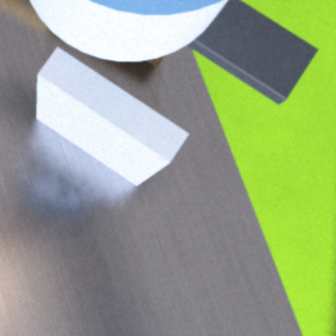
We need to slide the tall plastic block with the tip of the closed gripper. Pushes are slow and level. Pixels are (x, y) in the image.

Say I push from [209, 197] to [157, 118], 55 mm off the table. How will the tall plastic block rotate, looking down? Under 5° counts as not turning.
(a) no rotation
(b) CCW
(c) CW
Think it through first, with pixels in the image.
In the image, it goes mostly up.
The center of mass is at [102, 124]. Projected to the push's height, it's at [107, 114].
The push's line passes right of the center of mass.
Pushing up, right of the center of mass, turns it counterclockwise.
Answer: b
